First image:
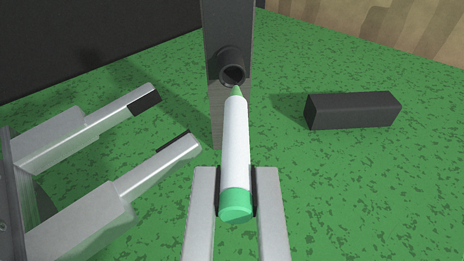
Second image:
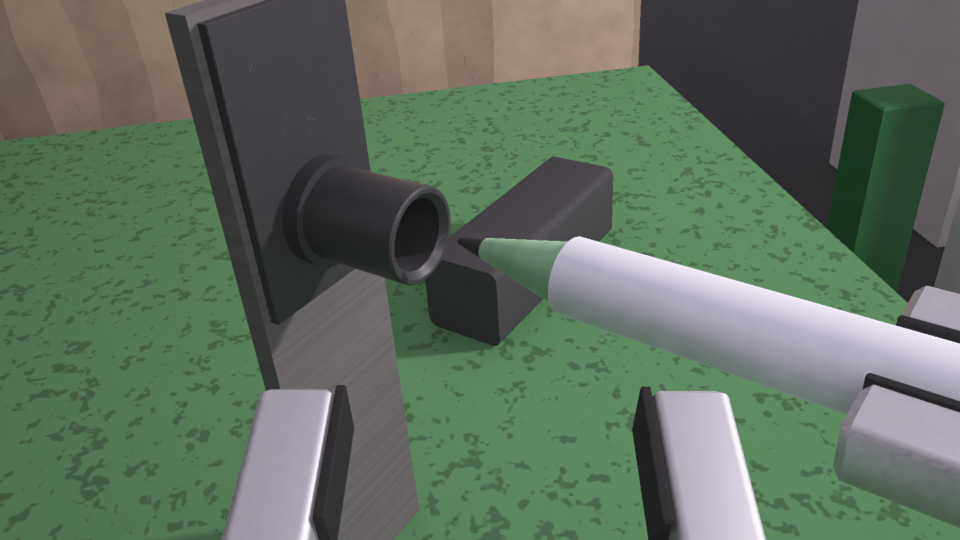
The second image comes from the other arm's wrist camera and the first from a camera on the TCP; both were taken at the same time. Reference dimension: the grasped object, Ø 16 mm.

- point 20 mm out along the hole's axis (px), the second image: (499, 258)
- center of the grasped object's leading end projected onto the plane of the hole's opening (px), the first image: (235, 76)
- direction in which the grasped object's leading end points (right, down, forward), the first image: [0.01, -0.69, 0.72]

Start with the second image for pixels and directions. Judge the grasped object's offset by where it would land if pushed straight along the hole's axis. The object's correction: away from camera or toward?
Toward the camera.

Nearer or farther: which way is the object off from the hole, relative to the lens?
Farther
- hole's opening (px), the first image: (232, 76)
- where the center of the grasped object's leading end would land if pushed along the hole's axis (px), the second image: (428, 231)
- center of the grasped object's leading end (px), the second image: (459, 240)
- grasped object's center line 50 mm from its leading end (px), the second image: (670, 307)

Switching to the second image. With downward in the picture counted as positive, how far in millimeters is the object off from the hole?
-1.3 mm

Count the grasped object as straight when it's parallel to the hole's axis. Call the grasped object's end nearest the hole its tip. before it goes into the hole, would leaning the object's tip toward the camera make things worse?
no

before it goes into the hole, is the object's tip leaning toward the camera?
no

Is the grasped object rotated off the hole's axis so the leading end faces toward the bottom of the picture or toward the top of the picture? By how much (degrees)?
up, 2°

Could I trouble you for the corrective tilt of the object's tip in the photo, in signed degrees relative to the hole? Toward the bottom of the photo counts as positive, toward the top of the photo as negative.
+2°
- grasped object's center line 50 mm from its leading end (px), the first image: (235, 125)
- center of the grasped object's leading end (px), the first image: (235, 82)
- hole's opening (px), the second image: (422, 236)
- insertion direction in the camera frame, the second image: [-0.84, -0.25, 0.49]
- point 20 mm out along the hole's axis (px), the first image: (234, 91)
